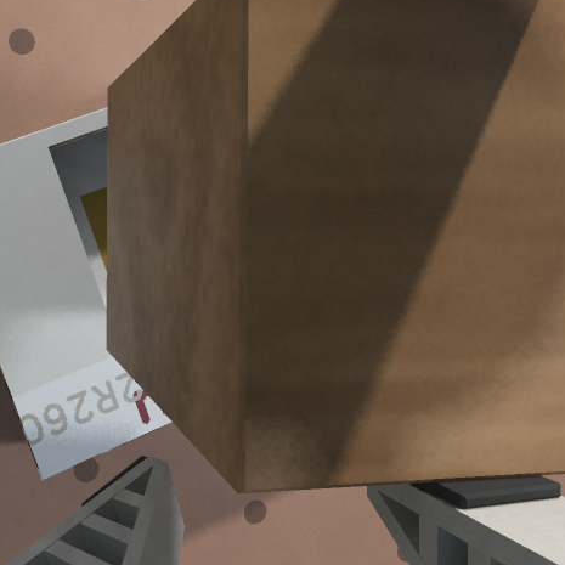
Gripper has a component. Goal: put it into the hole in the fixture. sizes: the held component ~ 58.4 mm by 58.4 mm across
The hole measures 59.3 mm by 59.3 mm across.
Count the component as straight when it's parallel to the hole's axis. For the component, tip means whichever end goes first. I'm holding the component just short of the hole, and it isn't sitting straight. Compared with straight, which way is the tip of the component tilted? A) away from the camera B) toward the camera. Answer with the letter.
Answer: A
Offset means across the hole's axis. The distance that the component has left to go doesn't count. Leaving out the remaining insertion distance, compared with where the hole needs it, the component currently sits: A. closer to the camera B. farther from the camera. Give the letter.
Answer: A
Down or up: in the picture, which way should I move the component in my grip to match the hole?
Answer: up
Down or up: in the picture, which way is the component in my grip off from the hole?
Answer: down
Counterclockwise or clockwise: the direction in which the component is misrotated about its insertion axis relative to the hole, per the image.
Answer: clockwise
